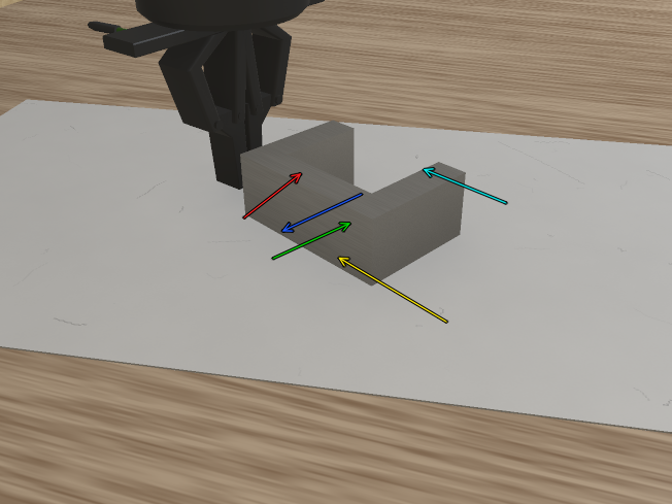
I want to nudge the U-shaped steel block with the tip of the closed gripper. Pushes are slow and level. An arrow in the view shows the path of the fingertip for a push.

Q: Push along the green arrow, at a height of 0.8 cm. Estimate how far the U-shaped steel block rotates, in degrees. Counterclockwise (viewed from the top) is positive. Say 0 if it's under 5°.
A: 9
